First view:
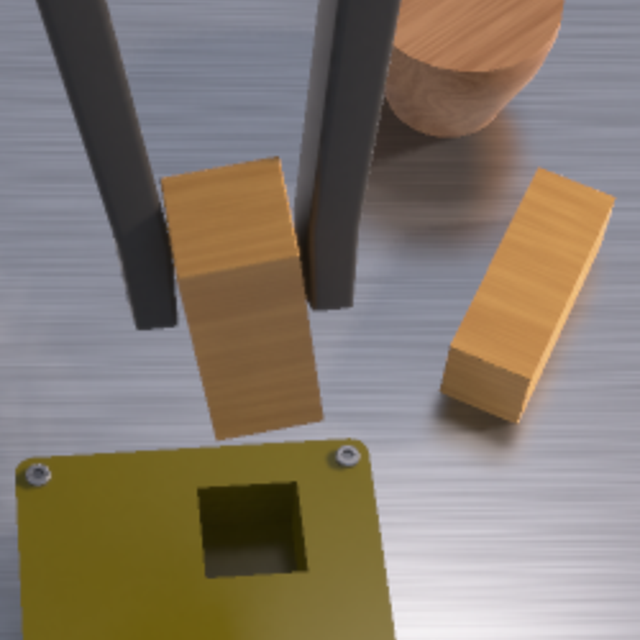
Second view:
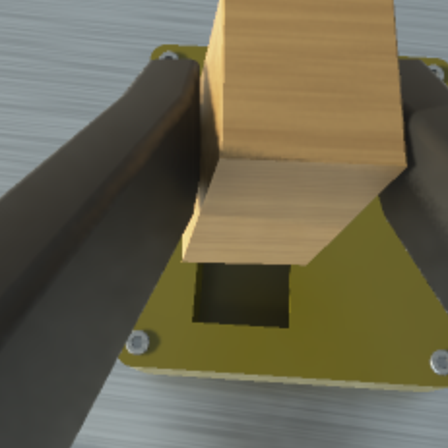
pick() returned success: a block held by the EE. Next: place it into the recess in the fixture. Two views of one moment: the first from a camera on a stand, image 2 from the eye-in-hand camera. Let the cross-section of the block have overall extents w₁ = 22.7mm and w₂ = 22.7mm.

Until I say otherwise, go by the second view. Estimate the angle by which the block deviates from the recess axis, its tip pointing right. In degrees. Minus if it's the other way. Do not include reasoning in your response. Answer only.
-9

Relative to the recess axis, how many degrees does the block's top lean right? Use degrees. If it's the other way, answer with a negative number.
9

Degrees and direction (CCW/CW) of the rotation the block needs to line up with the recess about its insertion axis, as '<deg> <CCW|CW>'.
3 CW

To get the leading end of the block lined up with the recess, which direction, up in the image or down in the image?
Down

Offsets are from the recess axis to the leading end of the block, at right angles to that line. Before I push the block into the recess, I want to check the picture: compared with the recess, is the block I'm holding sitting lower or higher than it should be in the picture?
higher

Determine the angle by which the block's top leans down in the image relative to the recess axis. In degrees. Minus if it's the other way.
-2

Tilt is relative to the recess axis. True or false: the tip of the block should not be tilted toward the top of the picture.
False
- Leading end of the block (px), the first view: [261, 384]
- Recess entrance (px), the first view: [252, 529]
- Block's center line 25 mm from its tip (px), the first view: [250, 325]
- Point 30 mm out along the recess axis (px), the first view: [258, 467]
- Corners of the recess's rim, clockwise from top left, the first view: [196, 487], [297, 481], [308, 571], [205, 578]
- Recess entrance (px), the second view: [243, 274]
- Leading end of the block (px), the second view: [244, 201]
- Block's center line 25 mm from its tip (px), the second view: [264, 163]
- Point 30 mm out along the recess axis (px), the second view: [239, 255]
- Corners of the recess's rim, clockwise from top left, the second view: [200, 223], [292, 229], [288, 328], [192, 322]
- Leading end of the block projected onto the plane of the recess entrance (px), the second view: [252, 261]
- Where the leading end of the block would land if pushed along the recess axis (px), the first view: [244, 542]

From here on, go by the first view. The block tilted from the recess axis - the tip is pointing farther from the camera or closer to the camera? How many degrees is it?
4° farther

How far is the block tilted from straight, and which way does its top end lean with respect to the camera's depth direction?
4 degrees, top end toward the camera
